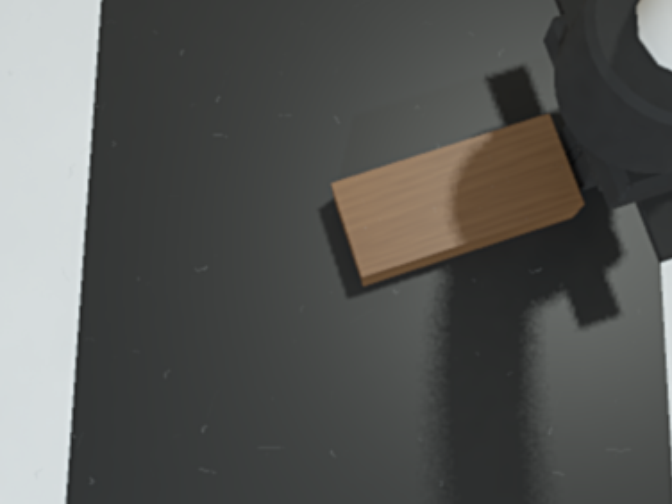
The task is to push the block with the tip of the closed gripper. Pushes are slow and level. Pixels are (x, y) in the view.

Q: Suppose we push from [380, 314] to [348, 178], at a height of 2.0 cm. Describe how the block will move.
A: It slides, and turns clockwise by about 50° (seen from above).
